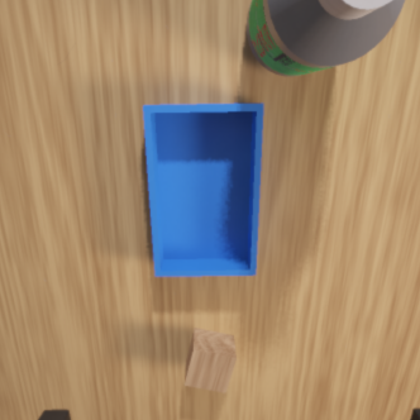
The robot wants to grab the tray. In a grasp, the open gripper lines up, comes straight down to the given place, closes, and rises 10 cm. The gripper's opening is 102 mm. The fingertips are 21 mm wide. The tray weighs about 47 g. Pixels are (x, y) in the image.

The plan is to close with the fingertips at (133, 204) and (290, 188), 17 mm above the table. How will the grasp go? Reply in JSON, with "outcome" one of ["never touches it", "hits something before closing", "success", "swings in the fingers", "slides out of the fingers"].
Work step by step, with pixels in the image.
Way in: clear.
The fingers overlap it by 9 mm from their tips.
Width at the pads: 70 mm
Once gripped, the pads press on it head-on.
Weight: about 47 g
Center of mass: (204, 192), 1 mm horizontally from the middle of where it's gripped
The pads can hold that.
Answer: {"outcome": "success"}
